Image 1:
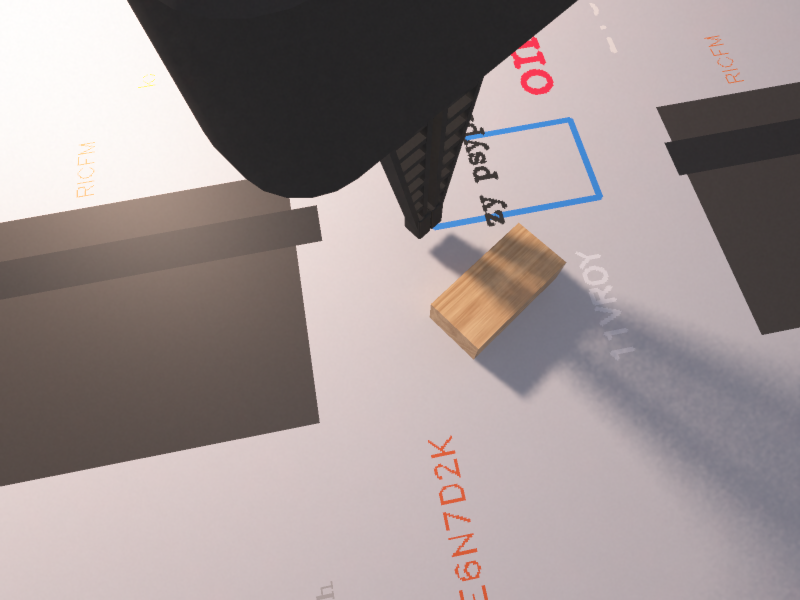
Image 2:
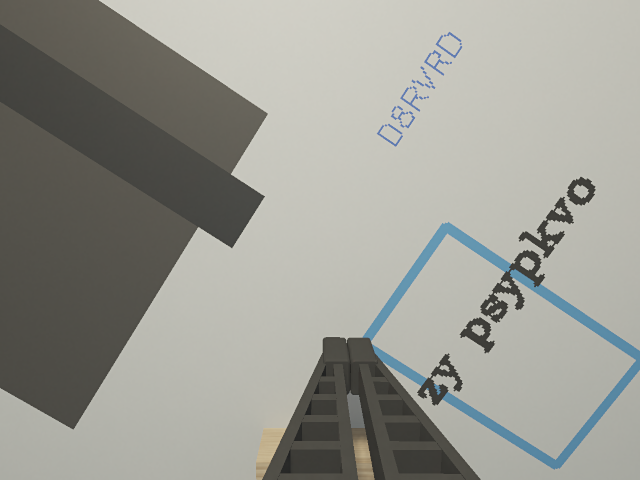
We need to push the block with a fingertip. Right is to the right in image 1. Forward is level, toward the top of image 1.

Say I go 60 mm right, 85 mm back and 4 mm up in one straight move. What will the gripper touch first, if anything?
The block
